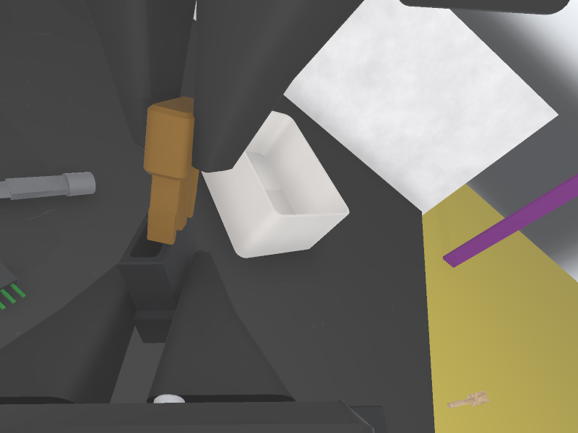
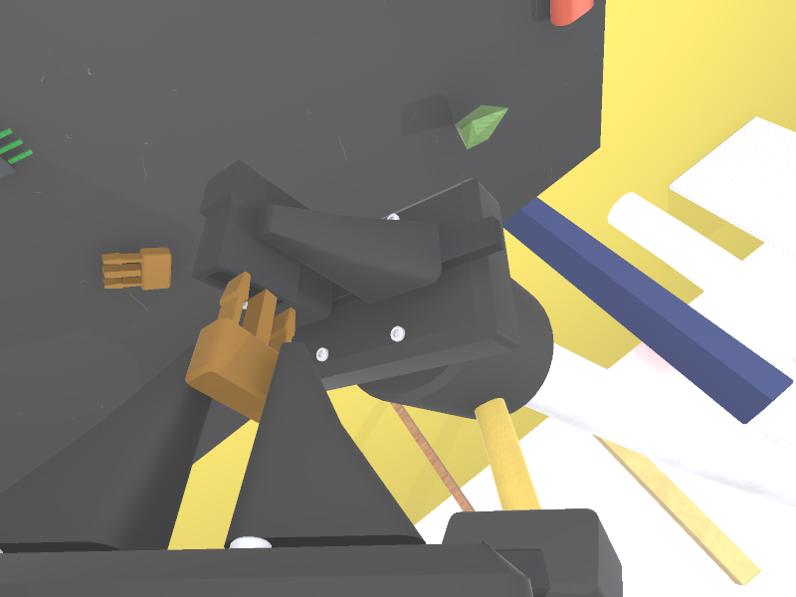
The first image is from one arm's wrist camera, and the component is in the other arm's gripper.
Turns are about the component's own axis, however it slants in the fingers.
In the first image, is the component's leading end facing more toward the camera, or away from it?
Away
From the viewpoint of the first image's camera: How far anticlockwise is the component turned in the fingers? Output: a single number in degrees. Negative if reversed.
32
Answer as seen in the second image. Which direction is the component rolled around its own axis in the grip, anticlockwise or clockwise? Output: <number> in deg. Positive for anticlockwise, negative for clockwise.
32
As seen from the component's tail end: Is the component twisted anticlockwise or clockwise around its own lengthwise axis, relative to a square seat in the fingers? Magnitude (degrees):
32° anticlockwise
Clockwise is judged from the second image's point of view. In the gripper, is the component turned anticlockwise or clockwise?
Anticlockwise
